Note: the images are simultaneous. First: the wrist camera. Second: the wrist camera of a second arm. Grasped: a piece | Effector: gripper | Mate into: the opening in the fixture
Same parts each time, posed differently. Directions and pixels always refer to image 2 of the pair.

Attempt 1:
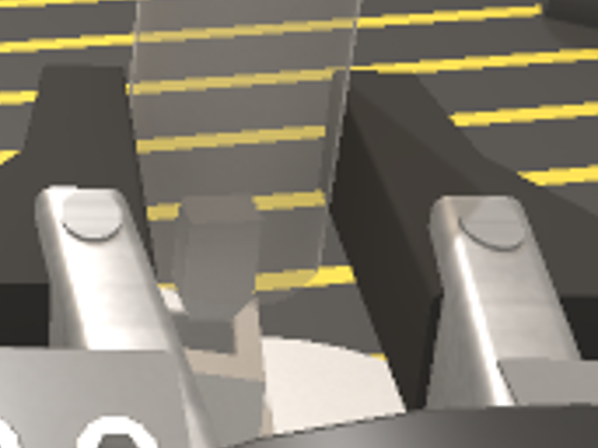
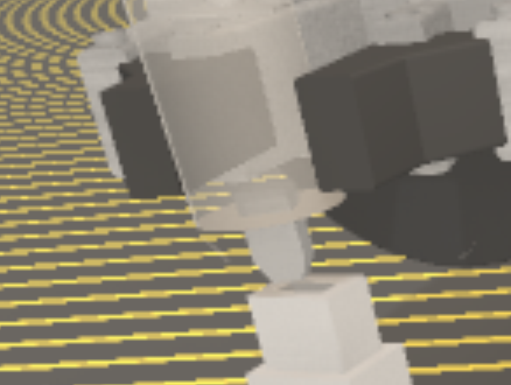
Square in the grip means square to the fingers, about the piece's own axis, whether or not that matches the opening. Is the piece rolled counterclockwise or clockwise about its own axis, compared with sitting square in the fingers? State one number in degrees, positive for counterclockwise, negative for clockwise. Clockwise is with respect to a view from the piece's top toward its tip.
+7
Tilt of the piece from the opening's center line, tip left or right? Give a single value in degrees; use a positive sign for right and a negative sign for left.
+2
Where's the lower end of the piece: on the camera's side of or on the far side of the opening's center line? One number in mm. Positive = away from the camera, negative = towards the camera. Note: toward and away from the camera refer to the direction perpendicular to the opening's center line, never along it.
0.0
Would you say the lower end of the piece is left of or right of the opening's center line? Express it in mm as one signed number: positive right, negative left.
-1.8
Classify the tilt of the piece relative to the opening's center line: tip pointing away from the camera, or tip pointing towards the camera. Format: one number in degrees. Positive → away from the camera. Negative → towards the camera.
0

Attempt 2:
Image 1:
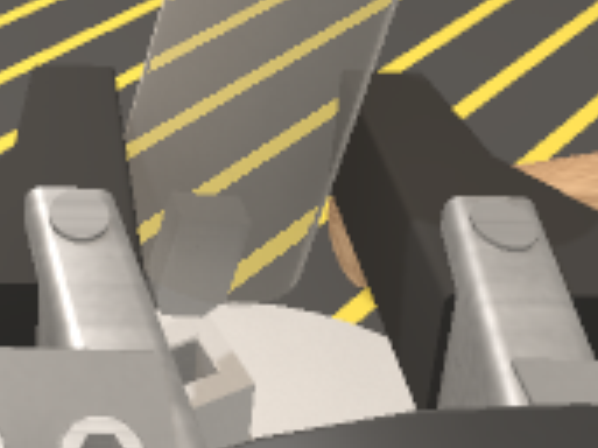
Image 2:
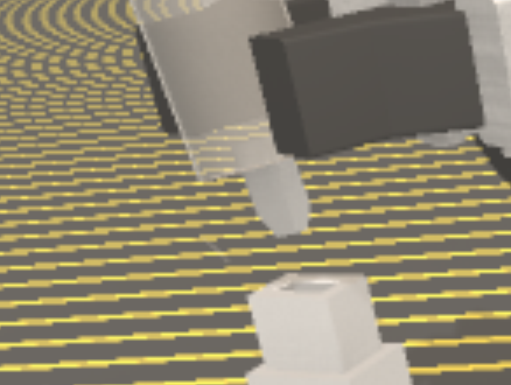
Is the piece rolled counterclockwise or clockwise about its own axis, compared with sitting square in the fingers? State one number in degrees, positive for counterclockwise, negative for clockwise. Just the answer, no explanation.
+8
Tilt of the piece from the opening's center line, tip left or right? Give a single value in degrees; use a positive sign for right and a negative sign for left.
+6
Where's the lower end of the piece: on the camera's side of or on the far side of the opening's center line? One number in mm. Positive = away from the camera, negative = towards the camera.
-0.2
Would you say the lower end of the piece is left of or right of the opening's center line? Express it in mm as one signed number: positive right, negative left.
-0.2
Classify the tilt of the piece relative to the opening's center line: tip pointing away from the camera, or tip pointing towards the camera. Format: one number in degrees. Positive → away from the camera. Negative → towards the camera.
-9

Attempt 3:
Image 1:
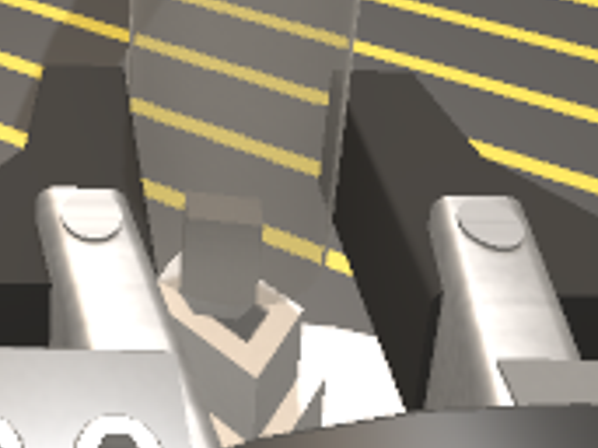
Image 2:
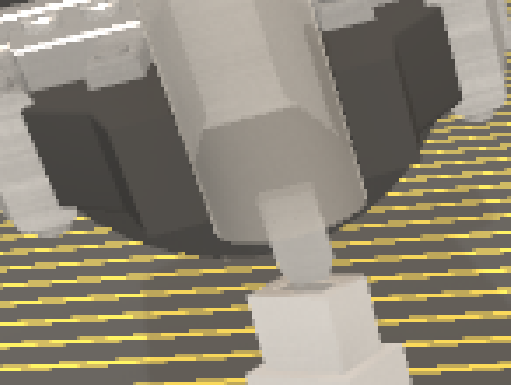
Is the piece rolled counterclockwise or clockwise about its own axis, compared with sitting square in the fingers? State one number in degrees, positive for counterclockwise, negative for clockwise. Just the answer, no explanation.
-7
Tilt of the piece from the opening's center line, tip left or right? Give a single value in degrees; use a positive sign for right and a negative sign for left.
+4
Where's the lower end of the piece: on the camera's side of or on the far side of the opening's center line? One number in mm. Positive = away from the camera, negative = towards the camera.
+1.0
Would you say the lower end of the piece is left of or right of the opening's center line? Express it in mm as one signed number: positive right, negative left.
+1.0
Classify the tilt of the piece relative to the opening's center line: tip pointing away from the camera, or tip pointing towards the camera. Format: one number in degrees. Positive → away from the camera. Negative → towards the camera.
+7

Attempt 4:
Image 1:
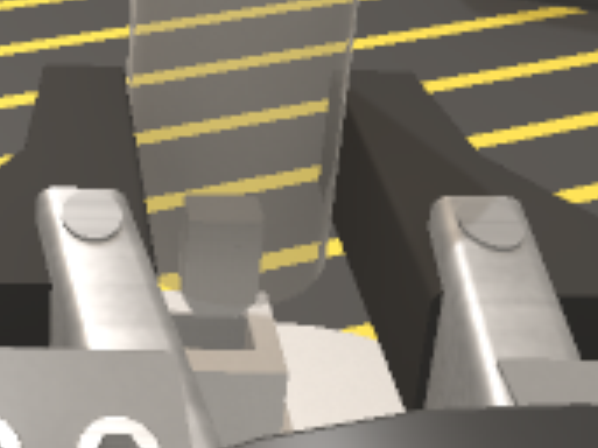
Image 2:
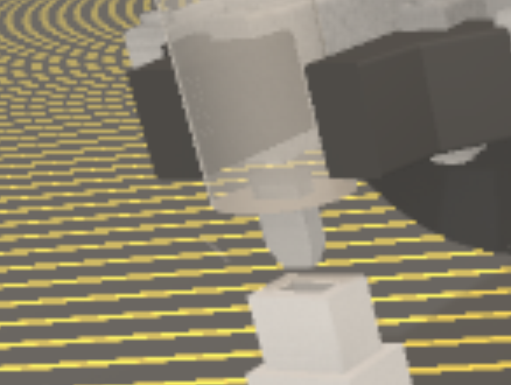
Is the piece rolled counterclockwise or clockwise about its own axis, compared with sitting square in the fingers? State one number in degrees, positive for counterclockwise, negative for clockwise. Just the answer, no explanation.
0
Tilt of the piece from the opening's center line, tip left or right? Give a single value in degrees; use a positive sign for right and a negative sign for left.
0
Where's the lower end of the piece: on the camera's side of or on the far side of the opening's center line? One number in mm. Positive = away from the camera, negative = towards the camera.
0.0
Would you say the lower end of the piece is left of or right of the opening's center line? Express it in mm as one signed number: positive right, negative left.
0.0
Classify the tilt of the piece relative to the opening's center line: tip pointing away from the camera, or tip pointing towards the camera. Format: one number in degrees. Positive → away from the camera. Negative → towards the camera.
0

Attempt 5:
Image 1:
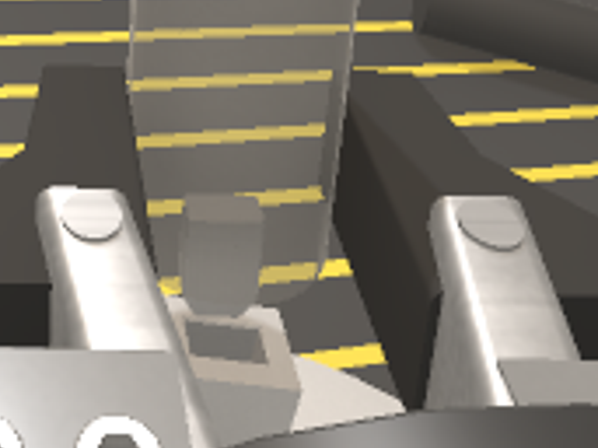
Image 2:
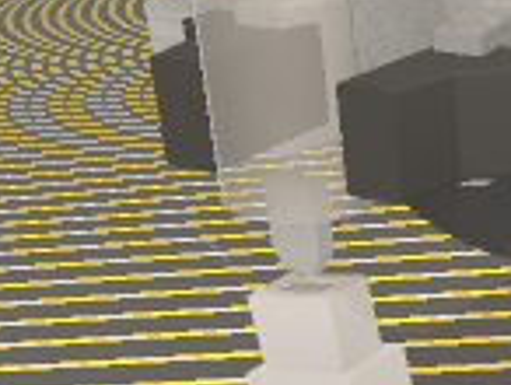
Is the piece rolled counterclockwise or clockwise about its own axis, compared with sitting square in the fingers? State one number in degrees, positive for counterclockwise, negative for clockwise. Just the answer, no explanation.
0
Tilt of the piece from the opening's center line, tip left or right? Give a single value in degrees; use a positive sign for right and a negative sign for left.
-6
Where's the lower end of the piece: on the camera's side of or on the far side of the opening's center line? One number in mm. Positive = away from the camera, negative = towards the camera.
-1.9
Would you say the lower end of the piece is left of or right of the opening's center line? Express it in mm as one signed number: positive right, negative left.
+0.4
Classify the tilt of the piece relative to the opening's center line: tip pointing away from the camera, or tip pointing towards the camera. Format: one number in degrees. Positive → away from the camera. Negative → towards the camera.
+5

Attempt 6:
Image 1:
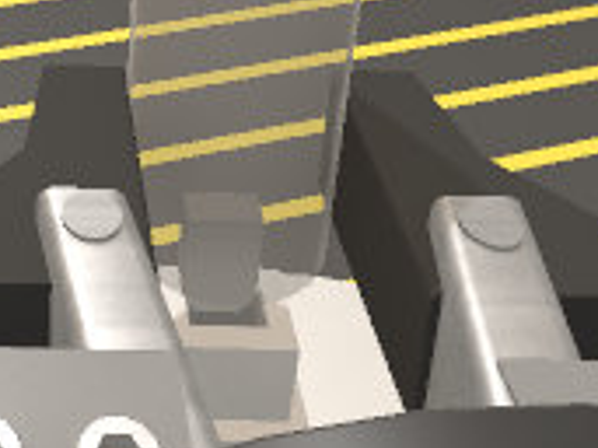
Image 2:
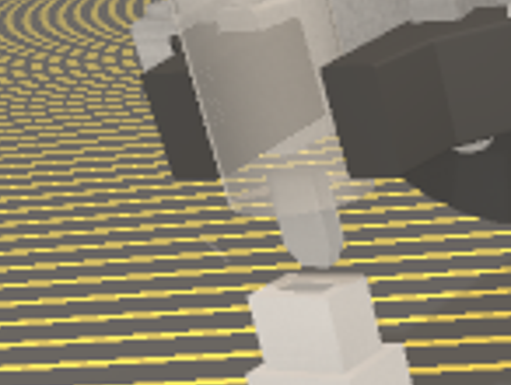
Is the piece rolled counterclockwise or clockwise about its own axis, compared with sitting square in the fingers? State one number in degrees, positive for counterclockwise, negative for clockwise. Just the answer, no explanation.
0
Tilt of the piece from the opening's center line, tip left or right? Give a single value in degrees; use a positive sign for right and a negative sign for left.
+1
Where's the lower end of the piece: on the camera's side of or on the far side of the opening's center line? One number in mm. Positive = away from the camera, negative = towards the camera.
+0.2
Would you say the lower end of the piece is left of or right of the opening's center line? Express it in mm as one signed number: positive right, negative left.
+2.3
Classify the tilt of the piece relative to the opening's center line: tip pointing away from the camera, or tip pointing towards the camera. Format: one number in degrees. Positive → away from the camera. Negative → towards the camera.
+2
